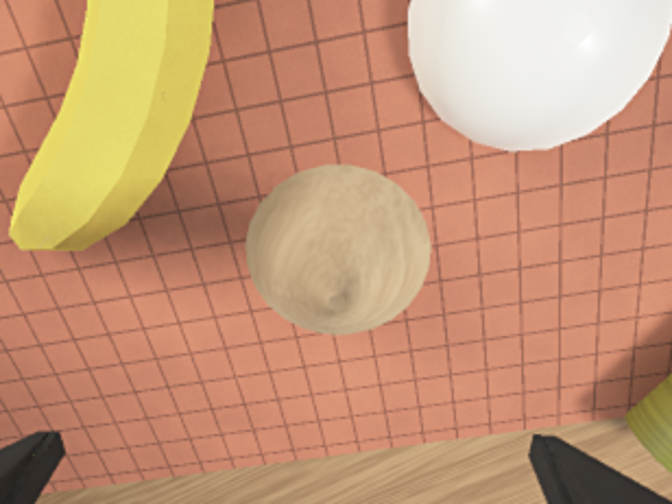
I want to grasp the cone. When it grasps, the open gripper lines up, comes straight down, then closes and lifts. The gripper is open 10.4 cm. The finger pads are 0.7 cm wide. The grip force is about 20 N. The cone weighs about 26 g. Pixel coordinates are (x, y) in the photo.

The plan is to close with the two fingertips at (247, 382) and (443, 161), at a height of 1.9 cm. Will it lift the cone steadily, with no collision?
No.
